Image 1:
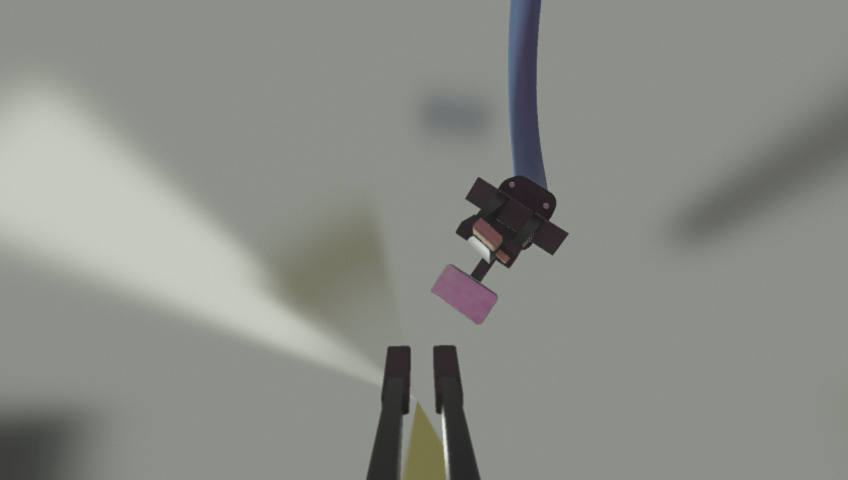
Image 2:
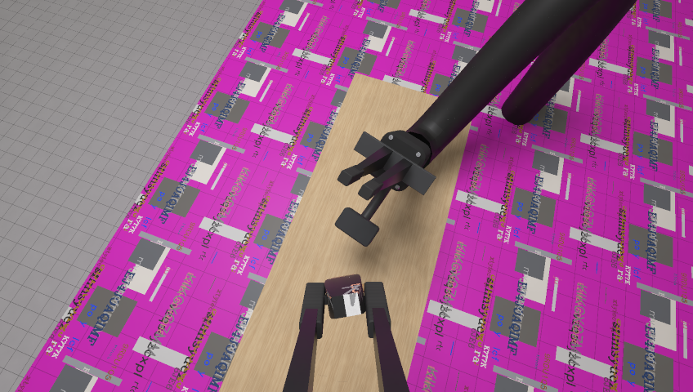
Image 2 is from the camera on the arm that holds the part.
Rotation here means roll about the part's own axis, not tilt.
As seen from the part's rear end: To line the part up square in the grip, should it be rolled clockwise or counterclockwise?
clockwise
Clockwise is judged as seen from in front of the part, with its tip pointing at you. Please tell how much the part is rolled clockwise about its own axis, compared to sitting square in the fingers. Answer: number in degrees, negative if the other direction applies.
+9
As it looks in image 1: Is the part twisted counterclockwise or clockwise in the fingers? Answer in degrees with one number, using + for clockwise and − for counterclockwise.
+9
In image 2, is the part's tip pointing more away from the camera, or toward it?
away
